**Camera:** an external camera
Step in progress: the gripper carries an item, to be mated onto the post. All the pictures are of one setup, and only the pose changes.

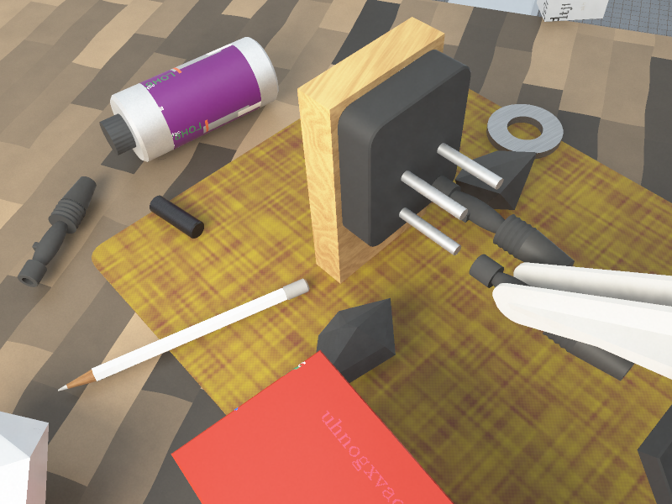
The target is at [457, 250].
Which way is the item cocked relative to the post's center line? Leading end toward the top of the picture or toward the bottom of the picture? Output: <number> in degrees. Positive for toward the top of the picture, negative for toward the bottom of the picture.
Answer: 0
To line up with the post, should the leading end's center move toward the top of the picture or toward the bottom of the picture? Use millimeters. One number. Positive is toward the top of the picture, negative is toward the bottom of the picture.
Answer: 0
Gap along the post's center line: 11 mm

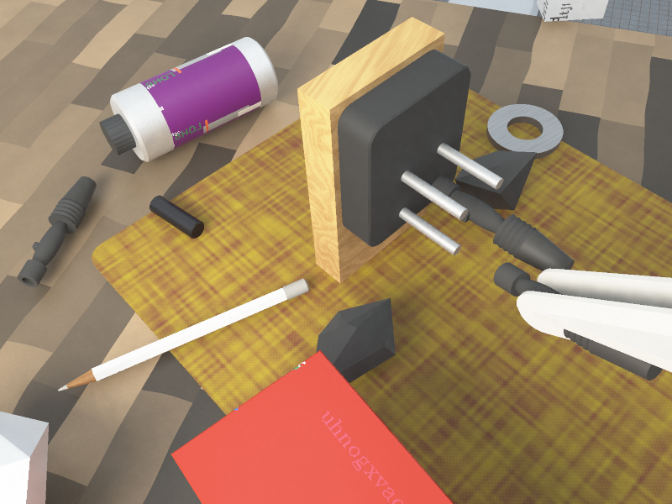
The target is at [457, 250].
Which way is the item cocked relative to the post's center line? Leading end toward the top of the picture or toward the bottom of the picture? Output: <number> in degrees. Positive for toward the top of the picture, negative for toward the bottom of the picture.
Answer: -3
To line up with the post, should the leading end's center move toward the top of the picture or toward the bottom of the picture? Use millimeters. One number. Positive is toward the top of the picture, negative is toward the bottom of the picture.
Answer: -3
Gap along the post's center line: 23 mm

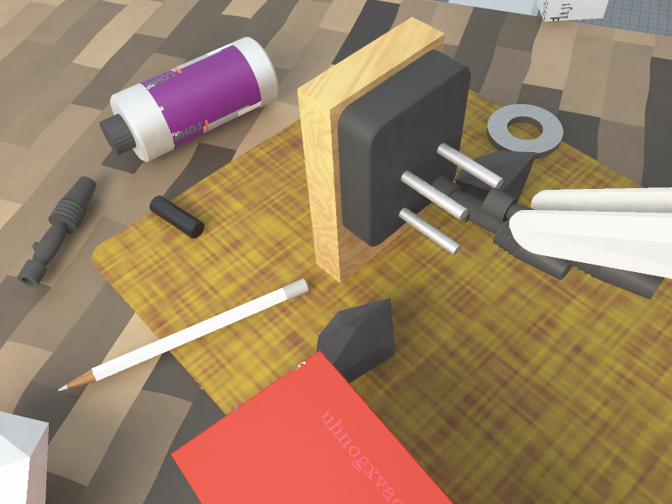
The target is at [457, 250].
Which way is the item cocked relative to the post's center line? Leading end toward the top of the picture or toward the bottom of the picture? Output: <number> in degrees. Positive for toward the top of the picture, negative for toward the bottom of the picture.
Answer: -5
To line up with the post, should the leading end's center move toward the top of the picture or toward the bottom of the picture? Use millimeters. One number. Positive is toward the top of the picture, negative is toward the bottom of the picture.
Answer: -26
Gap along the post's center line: 2 mm

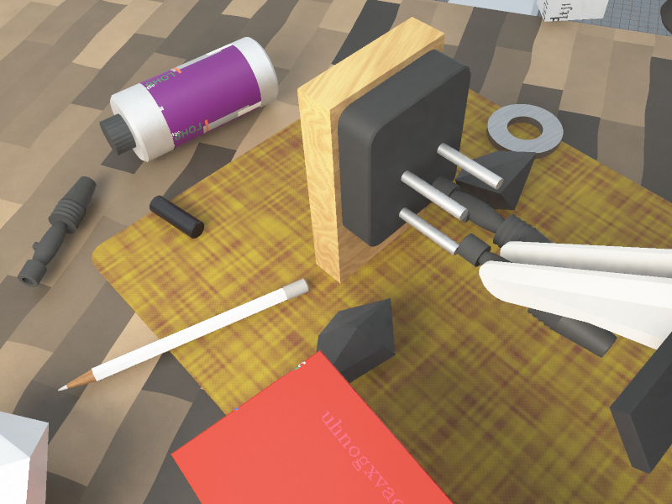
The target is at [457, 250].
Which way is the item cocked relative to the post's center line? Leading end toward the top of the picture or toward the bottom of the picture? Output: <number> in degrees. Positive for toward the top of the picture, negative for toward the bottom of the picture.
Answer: 1
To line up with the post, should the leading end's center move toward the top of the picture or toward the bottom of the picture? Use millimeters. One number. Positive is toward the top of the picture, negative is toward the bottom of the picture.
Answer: -4
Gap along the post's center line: 0 mm

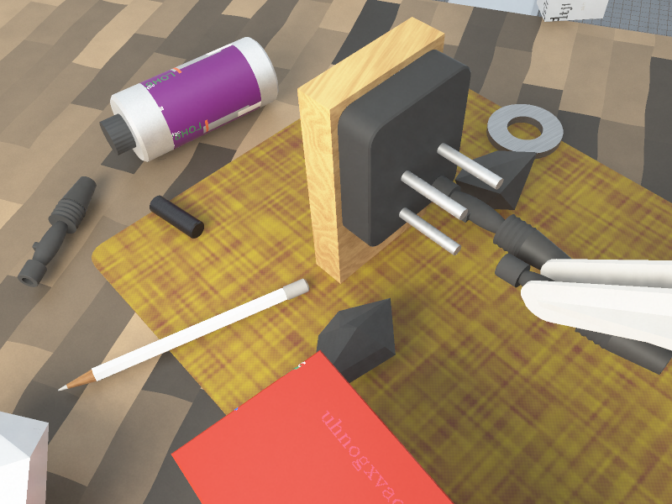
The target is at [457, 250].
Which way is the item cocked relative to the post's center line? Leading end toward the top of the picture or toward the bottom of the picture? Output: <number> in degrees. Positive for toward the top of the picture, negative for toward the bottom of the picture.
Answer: -3
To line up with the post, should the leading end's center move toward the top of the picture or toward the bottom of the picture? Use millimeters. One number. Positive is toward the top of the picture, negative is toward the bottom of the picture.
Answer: -6
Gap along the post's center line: 20 mm

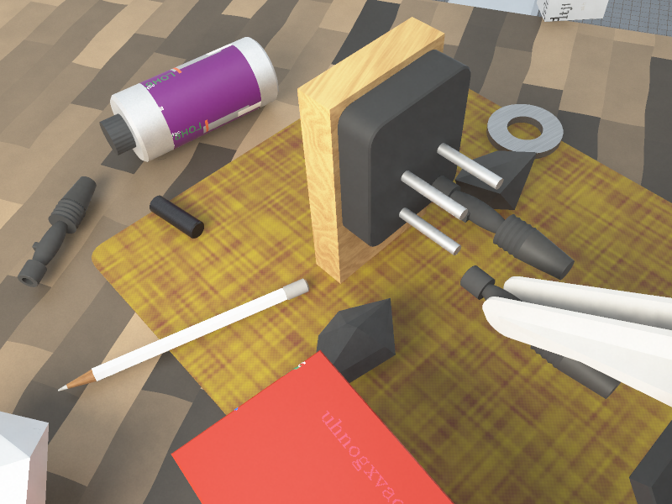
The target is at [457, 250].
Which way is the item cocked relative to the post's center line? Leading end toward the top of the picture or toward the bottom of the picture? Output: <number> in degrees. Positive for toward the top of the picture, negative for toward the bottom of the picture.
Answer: 2
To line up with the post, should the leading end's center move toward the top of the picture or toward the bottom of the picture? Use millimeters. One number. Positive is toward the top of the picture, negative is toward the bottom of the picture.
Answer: 6
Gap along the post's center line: 11 mm

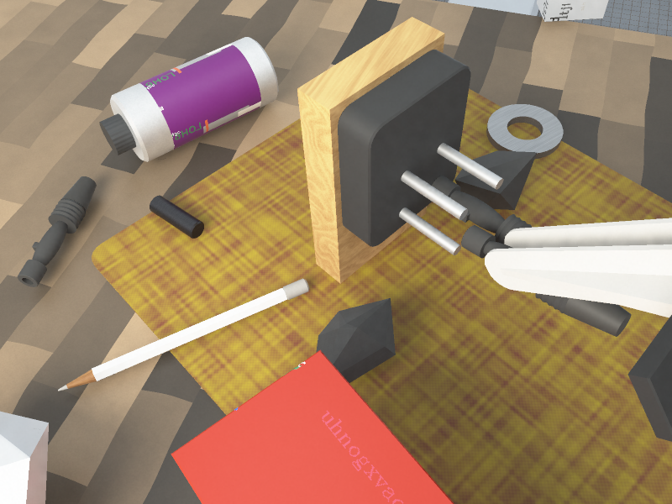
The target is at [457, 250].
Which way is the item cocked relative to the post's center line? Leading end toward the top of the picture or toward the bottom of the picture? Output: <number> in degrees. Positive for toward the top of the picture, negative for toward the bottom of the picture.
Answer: -4
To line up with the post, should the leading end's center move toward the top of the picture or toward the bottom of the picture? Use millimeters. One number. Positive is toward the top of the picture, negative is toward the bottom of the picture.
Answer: -8
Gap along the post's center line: 1 mm

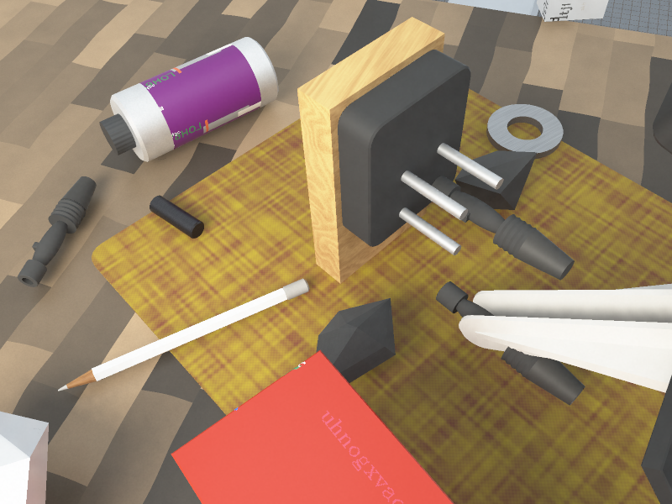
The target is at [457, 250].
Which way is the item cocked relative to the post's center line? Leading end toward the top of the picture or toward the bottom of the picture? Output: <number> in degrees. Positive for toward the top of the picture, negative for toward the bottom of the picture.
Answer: 1
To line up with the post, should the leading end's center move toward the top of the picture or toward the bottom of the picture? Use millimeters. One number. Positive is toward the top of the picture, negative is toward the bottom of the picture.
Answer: 19
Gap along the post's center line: 1 mm
